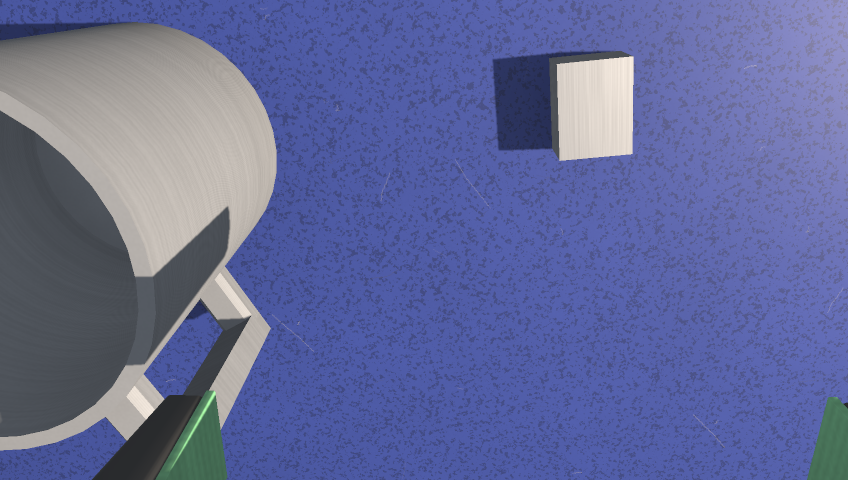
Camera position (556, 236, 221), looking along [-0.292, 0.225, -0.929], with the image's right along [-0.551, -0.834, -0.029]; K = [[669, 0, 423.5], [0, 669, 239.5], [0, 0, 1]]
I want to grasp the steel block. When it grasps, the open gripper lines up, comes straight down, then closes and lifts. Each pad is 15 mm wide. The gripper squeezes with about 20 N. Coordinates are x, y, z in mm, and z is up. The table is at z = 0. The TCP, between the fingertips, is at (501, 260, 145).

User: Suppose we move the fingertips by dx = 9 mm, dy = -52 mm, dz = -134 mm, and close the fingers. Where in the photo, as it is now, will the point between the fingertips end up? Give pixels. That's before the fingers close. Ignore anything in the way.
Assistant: (604, 57)

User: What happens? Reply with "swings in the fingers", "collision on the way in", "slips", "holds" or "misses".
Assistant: holds

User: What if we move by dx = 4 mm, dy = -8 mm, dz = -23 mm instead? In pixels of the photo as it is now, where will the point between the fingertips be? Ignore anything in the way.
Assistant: (530, 313)

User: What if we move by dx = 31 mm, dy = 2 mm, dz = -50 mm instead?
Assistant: (398, 165)

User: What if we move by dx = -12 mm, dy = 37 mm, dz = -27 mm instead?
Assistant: (368, 472)

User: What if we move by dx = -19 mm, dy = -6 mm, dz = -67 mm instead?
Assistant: (551, 301)

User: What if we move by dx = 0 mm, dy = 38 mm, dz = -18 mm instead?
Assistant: (318, 466)

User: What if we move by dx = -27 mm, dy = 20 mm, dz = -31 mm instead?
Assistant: (480, 478)

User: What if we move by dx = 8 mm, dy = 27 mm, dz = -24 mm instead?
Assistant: (349, 385)
